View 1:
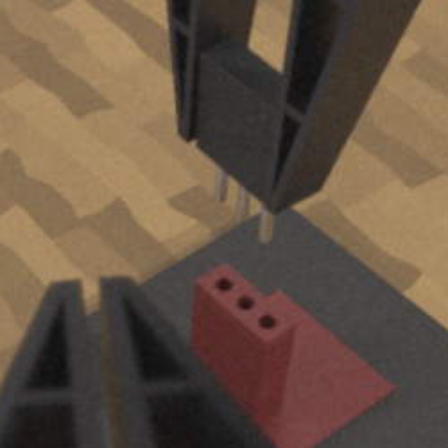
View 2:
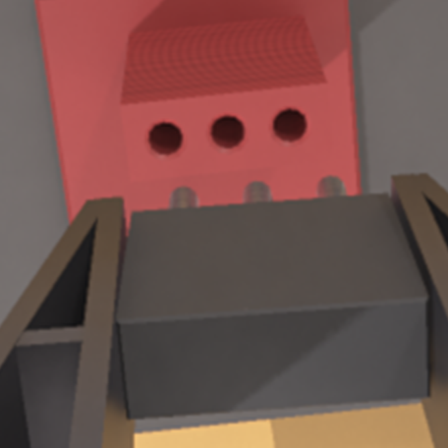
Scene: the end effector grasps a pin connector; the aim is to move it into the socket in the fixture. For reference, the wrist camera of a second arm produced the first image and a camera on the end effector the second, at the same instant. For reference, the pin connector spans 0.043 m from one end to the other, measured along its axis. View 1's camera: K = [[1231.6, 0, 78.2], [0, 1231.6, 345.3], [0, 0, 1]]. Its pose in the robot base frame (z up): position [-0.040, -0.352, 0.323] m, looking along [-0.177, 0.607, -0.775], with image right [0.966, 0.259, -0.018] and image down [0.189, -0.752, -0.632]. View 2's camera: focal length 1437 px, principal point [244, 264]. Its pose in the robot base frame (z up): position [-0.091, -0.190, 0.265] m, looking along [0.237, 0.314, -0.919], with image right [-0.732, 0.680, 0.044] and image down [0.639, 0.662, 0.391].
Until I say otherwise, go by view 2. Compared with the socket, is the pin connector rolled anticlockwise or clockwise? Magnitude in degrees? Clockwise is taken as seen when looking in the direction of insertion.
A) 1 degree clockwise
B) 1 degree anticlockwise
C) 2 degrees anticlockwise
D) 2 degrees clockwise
D
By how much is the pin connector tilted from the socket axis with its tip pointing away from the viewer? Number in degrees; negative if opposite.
2
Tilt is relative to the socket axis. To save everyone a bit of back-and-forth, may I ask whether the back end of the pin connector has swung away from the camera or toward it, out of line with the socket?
Toward
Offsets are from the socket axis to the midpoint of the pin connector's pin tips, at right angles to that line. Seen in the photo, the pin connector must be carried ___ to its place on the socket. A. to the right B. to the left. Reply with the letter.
B
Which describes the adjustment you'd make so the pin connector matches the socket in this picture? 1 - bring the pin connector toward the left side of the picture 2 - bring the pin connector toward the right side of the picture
1
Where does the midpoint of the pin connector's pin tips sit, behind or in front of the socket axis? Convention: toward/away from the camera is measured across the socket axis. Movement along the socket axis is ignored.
in front
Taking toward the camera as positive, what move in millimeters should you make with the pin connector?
-2 mm
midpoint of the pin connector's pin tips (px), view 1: [242, 217]
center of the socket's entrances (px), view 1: [245, 301]
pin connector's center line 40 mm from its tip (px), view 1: [255, 84]
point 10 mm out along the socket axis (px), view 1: [248, 274]
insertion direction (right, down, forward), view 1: [0.02, 0.63, 0.77]
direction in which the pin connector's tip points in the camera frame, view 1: [0.04, 0.61, 0.79]
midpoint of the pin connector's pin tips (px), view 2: [257, 194]
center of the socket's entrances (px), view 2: [228, 133]
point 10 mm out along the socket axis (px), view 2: [230, 158]
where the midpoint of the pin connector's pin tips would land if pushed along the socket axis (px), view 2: [245, 114]
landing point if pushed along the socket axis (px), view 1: [232, 300]
